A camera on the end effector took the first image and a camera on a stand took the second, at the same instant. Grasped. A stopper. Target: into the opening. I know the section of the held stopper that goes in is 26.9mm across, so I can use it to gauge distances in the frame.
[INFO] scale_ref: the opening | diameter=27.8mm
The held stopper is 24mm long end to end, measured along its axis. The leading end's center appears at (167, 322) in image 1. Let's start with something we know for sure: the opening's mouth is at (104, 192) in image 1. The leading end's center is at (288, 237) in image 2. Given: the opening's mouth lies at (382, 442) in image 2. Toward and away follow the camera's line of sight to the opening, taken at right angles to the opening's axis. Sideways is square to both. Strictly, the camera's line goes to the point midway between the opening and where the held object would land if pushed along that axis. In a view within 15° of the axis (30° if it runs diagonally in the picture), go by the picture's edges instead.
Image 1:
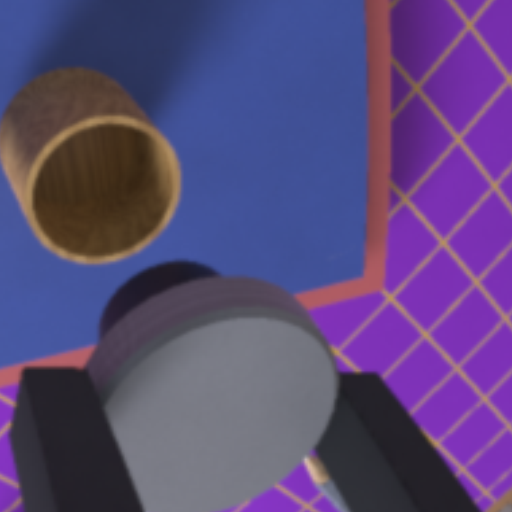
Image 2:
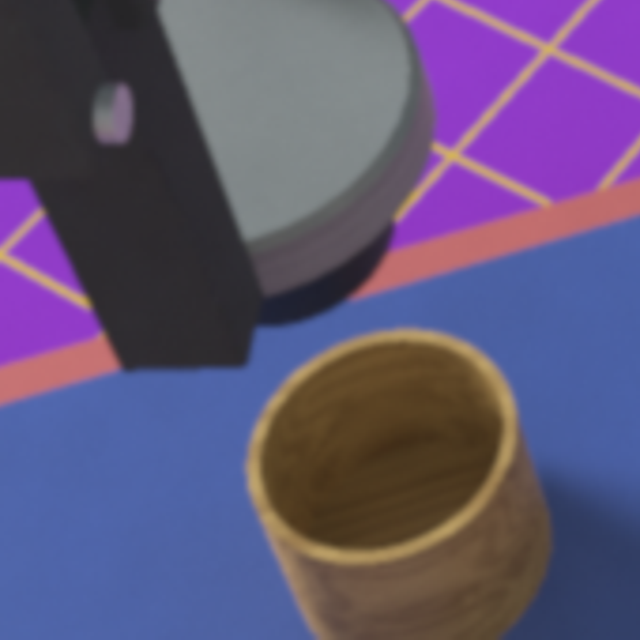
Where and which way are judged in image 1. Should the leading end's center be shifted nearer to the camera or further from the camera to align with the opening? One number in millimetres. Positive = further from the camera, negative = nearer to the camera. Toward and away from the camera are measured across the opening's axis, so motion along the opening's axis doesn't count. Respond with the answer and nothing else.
-1.2

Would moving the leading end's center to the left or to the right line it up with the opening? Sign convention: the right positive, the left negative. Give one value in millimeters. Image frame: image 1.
1.9

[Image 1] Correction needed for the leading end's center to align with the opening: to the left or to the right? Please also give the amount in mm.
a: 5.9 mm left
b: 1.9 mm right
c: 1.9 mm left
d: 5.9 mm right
b

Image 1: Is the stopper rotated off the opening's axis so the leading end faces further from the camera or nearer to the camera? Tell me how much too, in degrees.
Nearer, 1.2°

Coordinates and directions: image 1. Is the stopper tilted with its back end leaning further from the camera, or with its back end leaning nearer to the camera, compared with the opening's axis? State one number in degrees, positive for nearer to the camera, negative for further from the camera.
-1.2
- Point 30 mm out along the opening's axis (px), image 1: (156, 278)
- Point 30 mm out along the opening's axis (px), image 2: (326, 293)
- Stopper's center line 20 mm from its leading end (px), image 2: (239, 121)
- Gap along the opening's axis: 39.4 mm
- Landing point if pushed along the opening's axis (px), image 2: (364, 437)
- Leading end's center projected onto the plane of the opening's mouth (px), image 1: (98, 202)
